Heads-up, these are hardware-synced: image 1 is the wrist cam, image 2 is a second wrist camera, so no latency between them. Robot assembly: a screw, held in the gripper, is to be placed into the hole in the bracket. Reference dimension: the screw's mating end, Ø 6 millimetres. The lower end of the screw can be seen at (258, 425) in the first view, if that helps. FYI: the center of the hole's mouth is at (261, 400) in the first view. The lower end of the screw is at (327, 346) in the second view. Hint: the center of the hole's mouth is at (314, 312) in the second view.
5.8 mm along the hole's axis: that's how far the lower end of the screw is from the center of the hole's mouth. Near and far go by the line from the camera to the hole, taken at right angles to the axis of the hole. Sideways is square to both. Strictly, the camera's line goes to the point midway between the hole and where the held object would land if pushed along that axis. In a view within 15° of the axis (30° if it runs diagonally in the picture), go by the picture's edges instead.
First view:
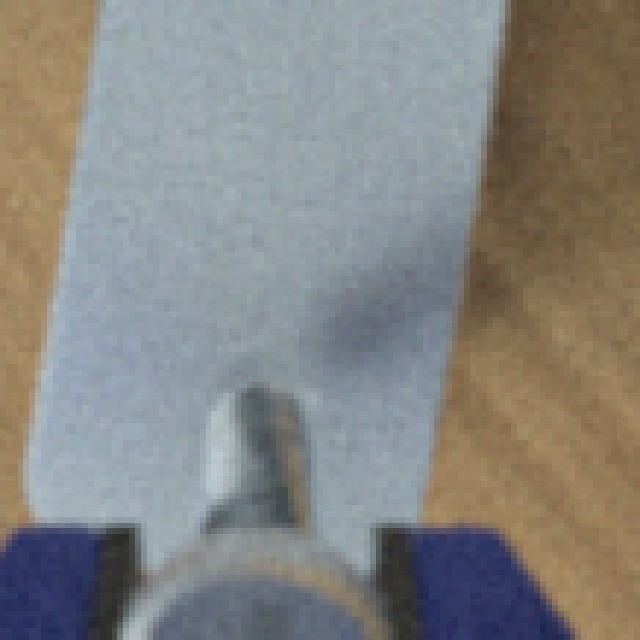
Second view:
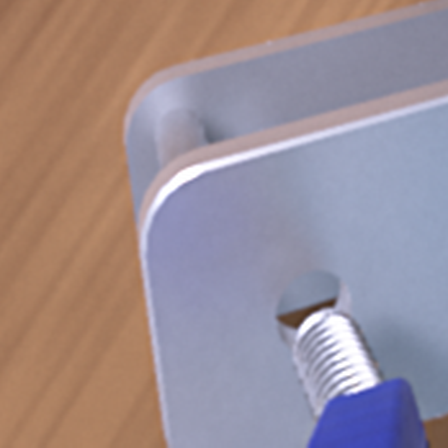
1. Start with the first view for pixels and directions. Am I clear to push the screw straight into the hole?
Yes. It's lined up and straight, so slide it straight in.
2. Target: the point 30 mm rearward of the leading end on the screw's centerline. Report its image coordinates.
(256, 596)
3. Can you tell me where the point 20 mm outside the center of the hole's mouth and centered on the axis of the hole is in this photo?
(259, 495)
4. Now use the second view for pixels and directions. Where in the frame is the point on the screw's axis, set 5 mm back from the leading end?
(341, 379)
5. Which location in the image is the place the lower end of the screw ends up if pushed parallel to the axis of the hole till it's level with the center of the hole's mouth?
(313, 311)
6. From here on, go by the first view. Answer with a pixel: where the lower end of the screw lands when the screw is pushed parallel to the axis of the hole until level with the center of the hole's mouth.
(259, 400)
